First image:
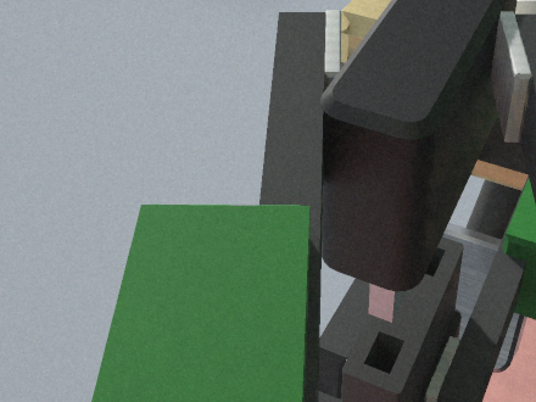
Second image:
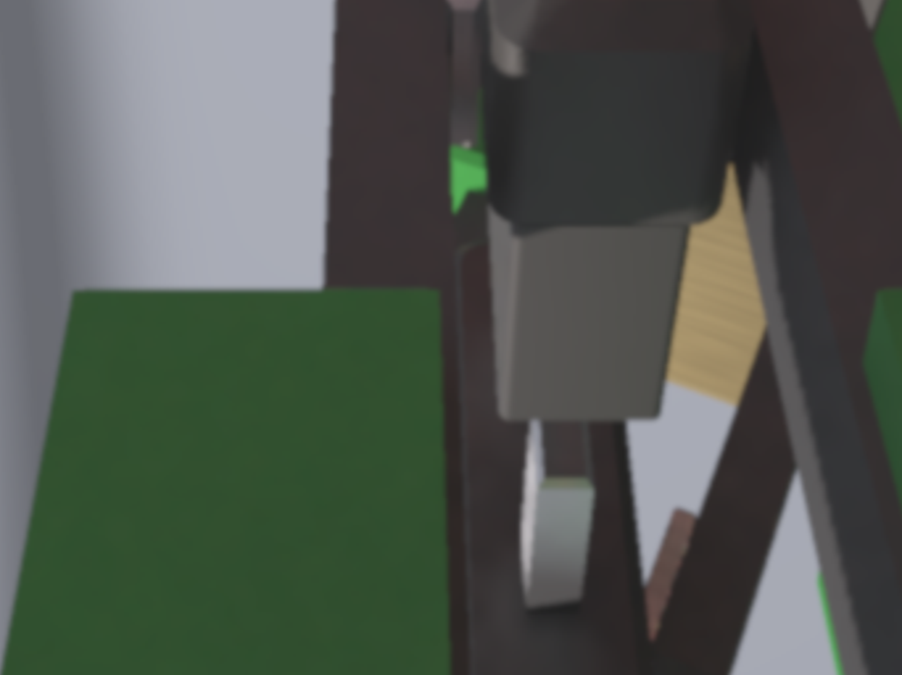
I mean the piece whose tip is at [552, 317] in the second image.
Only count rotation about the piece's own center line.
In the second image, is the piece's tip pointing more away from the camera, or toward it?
toward
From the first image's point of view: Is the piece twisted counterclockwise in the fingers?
no
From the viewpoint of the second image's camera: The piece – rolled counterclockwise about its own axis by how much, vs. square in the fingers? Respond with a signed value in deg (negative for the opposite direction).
24.0
